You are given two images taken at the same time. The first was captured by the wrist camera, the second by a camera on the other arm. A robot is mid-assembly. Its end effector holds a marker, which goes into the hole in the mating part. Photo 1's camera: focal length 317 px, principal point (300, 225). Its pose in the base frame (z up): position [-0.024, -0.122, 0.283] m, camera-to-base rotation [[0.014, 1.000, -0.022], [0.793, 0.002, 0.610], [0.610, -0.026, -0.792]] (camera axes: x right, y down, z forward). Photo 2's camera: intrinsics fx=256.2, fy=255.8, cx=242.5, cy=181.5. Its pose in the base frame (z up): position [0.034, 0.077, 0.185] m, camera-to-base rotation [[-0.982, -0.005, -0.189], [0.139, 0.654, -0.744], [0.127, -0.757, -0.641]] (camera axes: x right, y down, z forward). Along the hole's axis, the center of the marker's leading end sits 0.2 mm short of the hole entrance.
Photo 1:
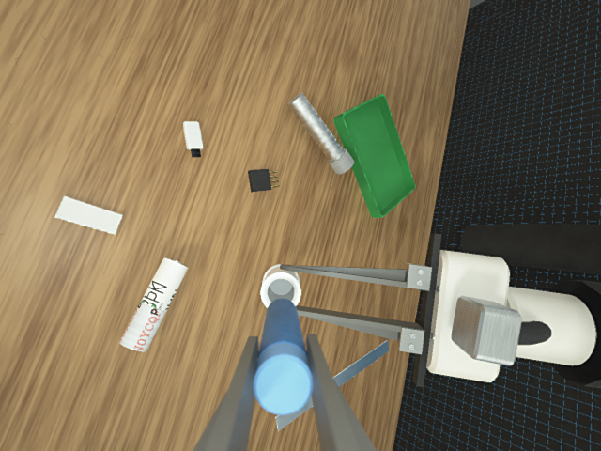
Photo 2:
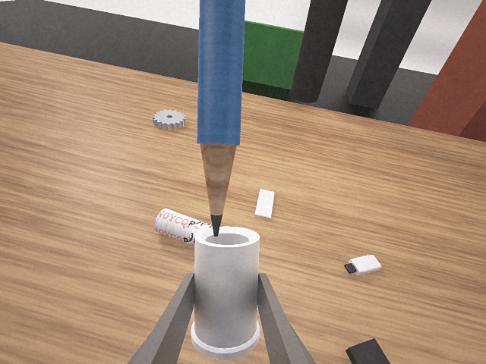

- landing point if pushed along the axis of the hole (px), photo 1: (281, 300)

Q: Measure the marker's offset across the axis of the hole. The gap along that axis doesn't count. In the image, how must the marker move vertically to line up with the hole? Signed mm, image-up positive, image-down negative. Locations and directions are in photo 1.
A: +5.2 mm

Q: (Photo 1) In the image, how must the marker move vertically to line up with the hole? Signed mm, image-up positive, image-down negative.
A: +5.2 mm
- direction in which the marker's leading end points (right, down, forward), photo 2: [-0.04, 0.99, 0.12]
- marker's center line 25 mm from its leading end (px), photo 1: (281, 307)

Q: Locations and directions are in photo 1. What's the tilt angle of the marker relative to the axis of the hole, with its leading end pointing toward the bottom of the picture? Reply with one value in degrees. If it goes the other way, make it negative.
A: 1

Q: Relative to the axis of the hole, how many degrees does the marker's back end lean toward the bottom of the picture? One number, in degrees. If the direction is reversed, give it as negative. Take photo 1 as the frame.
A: -1
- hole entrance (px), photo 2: (227, 235)
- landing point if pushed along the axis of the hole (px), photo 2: (215, 236)
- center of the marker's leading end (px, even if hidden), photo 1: (281, 300)
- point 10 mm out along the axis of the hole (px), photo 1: (280, 295)

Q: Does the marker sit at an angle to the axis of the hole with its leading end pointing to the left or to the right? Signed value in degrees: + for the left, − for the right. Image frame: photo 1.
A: 0

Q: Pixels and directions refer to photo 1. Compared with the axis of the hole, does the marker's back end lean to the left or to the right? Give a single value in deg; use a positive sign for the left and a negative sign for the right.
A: 0
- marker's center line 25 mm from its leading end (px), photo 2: (217, 180)
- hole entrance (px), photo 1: (280, 292)
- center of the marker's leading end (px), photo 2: (215, 235)
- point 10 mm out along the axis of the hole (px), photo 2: (227, 213)

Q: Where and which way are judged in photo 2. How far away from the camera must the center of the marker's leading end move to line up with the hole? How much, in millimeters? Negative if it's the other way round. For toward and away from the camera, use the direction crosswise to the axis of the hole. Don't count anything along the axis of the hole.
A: 0.9
